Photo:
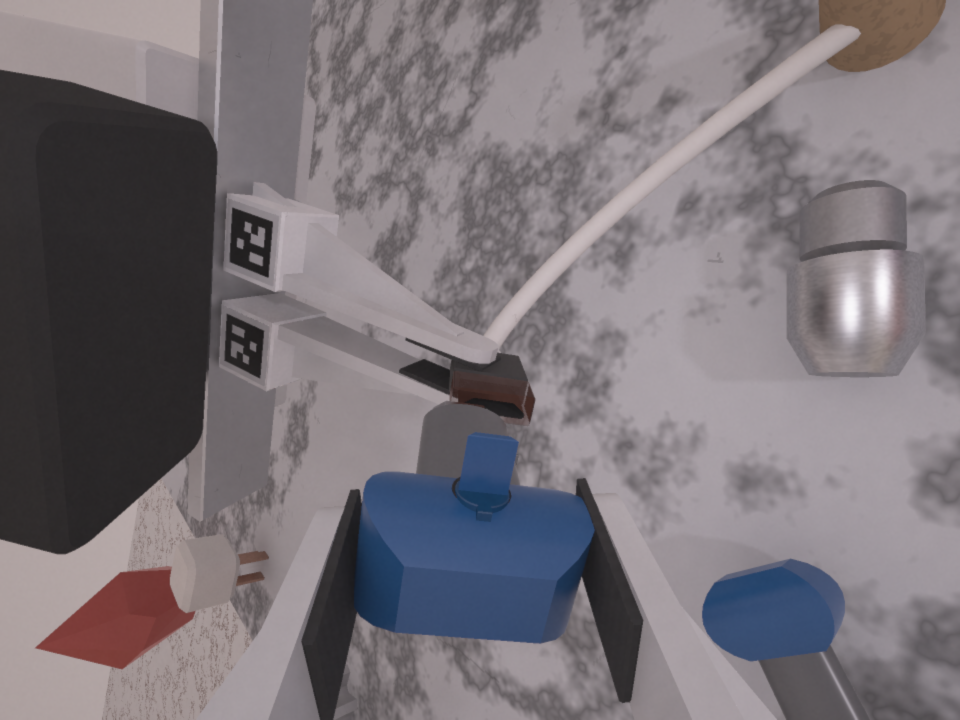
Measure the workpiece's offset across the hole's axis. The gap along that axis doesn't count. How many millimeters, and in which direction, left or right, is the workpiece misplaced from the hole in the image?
4.8 mm, left

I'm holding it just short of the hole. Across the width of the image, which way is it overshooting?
To the left.

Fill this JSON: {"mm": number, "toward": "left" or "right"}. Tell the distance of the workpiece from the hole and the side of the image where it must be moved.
{"mm": 4.8, "toward": "right"}

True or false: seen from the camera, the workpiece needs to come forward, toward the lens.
False
